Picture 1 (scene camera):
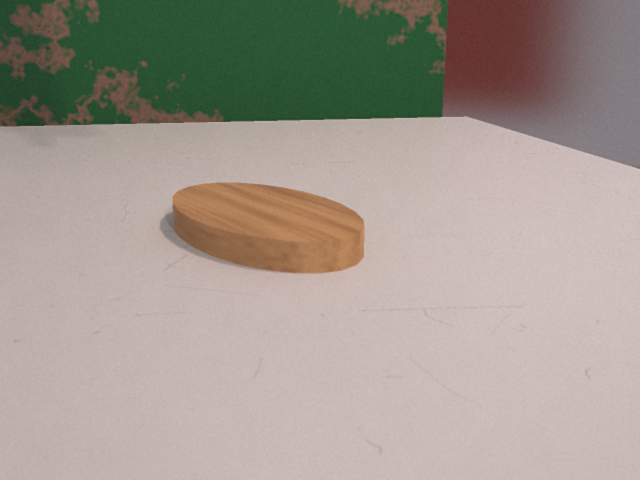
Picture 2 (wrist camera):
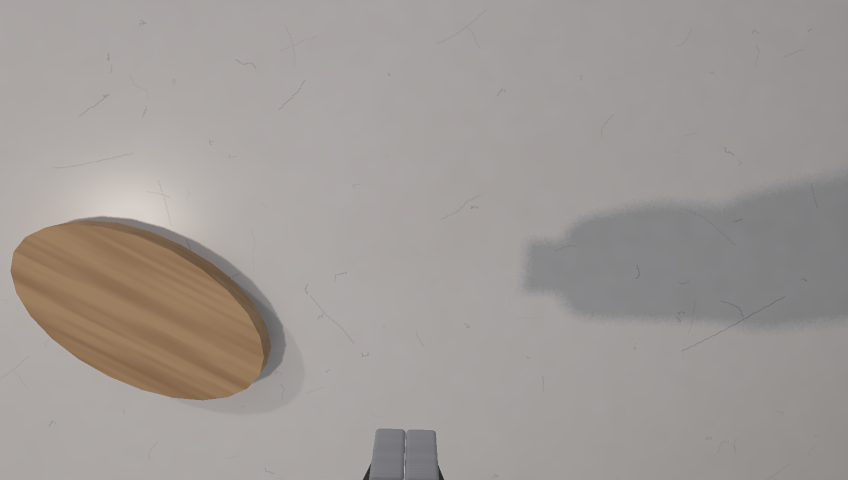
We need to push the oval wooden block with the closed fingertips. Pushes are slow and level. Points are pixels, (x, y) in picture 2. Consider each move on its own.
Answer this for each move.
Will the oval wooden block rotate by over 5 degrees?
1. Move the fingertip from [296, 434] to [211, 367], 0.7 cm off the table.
No.
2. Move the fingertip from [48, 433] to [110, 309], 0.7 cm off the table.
Yes.
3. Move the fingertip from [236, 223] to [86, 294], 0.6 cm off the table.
Yes.
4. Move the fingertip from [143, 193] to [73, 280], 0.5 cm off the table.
Yes.
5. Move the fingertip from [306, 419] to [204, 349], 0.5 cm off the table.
No.
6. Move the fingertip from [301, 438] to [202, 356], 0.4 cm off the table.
No.
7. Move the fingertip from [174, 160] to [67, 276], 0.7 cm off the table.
Yes.
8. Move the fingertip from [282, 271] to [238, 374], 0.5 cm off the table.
Yes.
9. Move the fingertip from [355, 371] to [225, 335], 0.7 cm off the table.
No.
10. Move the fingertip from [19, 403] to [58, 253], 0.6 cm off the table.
Yes.
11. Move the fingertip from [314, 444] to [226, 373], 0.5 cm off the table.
No.
